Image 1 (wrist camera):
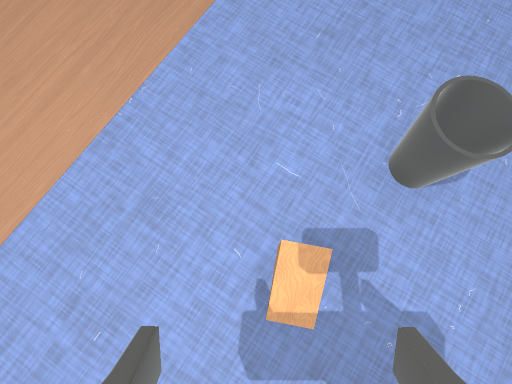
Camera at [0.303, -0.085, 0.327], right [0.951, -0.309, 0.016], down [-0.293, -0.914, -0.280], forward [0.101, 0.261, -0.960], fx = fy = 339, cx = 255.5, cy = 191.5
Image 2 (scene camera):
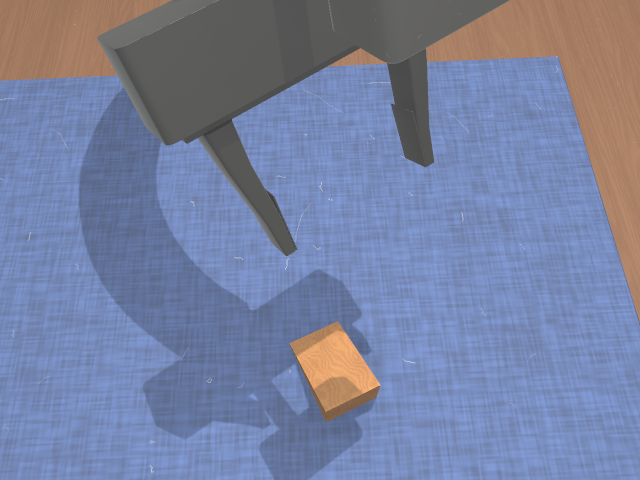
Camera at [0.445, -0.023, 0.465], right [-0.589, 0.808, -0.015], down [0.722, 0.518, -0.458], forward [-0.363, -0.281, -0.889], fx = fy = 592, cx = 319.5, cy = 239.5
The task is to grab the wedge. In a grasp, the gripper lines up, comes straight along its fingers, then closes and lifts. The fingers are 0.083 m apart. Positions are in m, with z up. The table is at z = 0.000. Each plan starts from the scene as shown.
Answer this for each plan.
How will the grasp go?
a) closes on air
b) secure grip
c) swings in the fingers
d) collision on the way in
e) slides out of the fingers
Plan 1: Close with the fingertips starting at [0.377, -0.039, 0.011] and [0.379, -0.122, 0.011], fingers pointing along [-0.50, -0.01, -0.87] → e
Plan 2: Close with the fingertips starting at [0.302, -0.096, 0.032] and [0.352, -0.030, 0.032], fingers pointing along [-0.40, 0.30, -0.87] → e
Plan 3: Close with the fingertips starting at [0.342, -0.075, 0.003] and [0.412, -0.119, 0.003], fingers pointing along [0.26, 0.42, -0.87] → d
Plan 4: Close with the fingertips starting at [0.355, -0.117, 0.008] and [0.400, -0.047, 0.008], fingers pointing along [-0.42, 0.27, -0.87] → d
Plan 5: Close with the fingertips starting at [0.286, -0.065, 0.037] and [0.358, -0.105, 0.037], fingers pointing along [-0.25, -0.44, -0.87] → a
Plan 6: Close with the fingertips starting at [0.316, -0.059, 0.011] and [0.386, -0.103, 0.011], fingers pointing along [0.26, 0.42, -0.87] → b
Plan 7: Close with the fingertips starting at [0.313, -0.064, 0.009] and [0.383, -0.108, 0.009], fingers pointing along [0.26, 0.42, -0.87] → b
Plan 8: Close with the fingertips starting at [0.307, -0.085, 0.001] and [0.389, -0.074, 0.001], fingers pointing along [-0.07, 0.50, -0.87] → d
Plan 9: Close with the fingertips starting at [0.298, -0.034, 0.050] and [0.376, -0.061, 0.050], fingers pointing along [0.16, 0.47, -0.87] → a
